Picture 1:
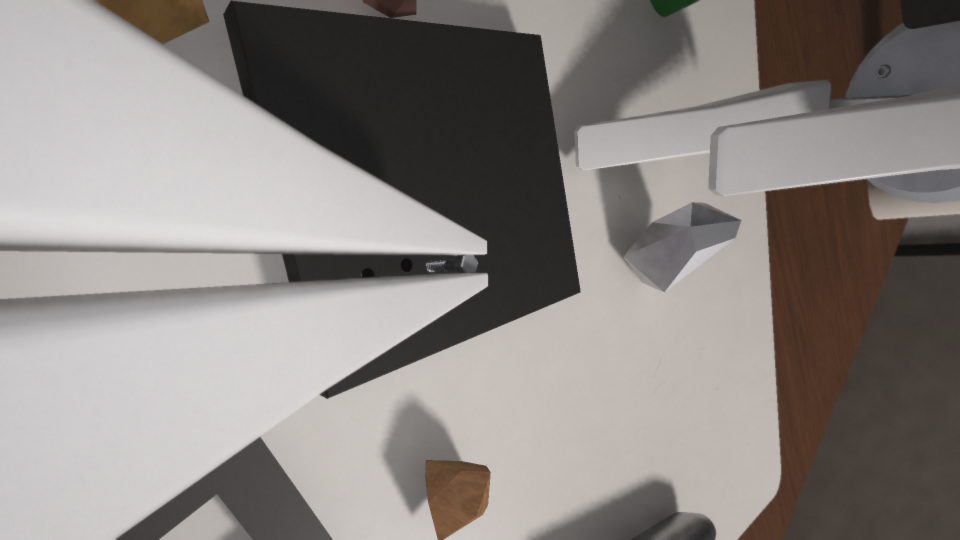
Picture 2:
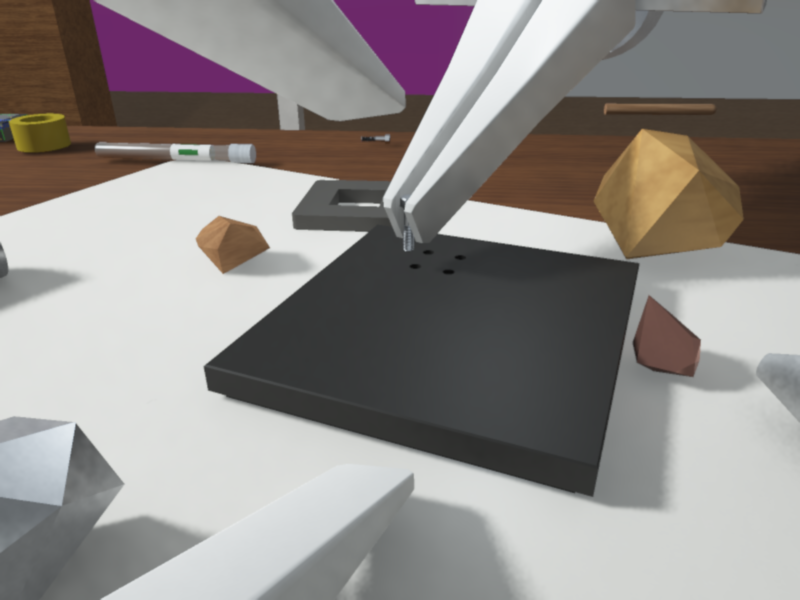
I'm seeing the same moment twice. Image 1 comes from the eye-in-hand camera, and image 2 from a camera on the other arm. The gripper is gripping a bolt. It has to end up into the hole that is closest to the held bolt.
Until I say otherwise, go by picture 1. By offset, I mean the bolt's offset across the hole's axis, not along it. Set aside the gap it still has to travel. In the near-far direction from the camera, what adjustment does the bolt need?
Move it nearer the camera.
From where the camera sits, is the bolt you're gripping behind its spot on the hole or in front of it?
Behind
